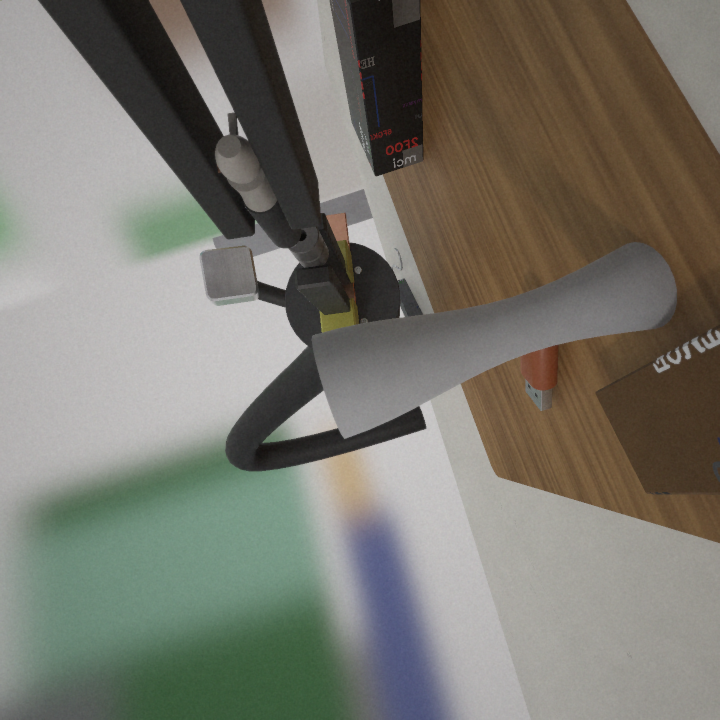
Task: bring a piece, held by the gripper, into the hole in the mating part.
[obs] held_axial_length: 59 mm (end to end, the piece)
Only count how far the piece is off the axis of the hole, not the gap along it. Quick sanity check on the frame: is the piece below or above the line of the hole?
Below
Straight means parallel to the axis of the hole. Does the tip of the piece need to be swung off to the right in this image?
Yes.
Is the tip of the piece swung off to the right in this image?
No.
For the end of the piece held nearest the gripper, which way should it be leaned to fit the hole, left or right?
left
